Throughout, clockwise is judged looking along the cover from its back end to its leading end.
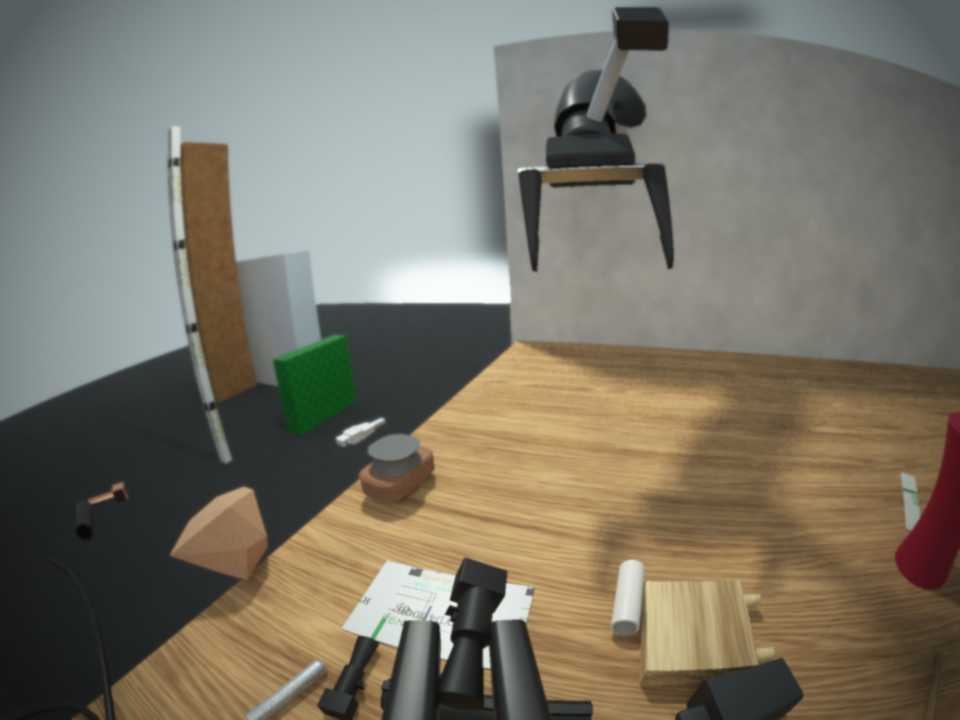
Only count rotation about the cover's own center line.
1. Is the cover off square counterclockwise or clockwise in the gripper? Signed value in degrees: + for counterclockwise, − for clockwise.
-19

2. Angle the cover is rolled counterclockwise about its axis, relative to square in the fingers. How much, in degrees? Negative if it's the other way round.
-19
